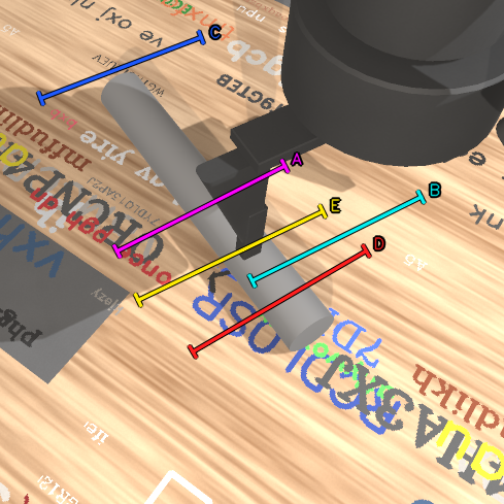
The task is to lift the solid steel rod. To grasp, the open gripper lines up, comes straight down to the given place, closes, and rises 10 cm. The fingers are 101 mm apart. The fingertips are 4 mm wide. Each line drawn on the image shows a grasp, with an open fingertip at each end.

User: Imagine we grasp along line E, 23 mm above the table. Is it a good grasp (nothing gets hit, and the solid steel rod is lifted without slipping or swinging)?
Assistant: No
